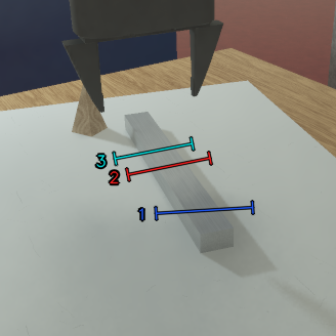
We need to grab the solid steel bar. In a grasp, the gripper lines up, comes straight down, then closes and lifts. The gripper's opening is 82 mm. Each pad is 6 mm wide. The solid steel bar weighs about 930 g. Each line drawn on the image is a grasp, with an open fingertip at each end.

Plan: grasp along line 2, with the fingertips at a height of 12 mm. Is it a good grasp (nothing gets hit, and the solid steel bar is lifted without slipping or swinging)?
Yes.
